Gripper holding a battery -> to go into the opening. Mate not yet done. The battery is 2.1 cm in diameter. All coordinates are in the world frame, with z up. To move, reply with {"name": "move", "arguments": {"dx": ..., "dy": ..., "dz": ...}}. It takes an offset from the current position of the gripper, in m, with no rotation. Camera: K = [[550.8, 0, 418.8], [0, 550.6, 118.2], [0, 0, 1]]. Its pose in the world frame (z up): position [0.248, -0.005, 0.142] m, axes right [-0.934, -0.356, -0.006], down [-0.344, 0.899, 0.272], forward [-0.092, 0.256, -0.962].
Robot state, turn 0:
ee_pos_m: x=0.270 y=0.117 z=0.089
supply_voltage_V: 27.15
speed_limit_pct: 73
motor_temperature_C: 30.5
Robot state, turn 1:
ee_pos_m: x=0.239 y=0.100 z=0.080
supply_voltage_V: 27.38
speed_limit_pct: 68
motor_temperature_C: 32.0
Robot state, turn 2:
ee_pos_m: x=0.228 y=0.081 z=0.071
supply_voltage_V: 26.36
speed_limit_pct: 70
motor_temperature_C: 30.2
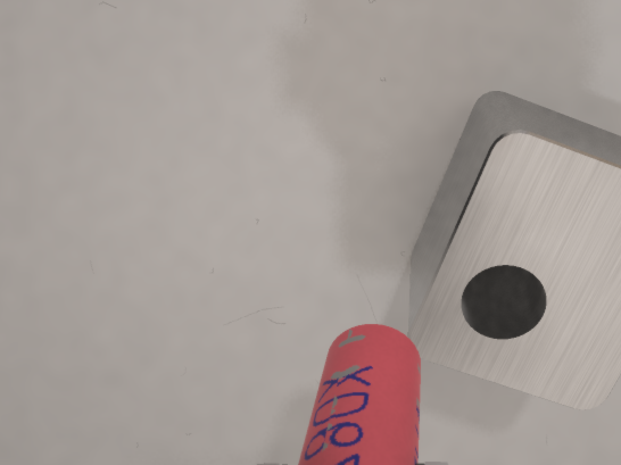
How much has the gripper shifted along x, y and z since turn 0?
x=-0.042 y=-0.036 z=-0.018

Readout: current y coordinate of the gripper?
0.081
